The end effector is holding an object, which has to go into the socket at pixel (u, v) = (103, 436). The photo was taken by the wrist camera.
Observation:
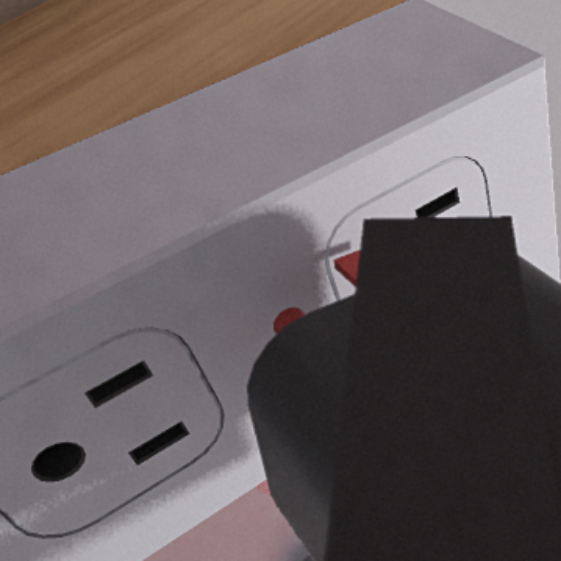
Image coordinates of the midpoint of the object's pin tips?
[325, 305]
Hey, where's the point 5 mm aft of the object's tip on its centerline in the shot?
[343, 322]
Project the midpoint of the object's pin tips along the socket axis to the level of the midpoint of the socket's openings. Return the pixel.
[316, 295]
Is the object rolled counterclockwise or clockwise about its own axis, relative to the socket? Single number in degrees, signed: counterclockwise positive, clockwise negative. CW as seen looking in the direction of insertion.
-9.6
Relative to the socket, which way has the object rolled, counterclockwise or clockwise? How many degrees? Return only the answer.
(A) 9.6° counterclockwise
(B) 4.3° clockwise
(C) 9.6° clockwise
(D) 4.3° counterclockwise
C
